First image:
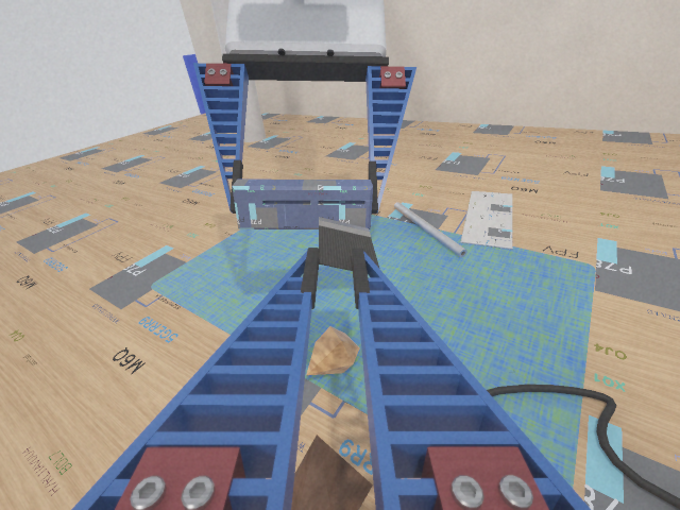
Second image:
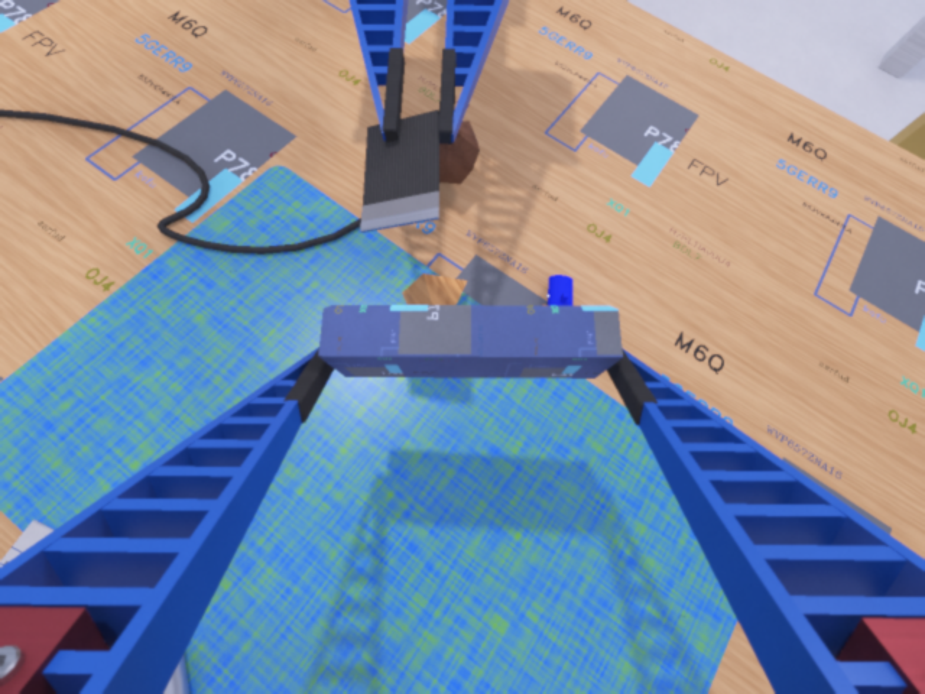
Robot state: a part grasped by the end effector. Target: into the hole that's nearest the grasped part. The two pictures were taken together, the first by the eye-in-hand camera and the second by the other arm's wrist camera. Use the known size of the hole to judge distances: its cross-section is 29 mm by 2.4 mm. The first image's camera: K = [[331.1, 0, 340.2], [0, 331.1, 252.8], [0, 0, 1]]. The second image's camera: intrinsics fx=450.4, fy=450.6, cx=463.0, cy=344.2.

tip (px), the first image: [343, 223]
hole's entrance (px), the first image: [341, 202]
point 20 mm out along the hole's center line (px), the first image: [343, 215]
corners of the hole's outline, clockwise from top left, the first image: [318, 200], [365, 201], [365, 204], [318, 204]
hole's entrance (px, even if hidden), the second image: [394, 314]
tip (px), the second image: [399, 225]
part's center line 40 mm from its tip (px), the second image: [402, 128]
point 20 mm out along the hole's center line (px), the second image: [397, 256]
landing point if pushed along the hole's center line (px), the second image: [394, 314]
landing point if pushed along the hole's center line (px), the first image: [341, 202]

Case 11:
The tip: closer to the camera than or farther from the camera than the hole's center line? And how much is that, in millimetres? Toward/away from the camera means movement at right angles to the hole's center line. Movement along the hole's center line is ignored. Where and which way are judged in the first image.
0 mm

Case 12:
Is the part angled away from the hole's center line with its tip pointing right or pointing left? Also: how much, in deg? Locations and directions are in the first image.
left, 1°

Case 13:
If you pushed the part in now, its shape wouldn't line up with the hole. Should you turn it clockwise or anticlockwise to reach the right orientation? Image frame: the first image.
Turn it anticlockwise.

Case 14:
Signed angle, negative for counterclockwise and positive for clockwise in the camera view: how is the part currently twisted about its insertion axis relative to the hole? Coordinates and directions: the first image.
15°

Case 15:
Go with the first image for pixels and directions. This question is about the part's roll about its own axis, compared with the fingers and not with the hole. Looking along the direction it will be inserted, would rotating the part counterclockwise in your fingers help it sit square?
Yes

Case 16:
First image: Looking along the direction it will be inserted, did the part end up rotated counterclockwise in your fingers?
No

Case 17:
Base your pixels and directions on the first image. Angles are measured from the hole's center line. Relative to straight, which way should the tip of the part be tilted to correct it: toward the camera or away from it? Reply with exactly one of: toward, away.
away

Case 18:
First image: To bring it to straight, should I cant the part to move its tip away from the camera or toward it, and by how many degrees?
Tip away from the camera, 2°
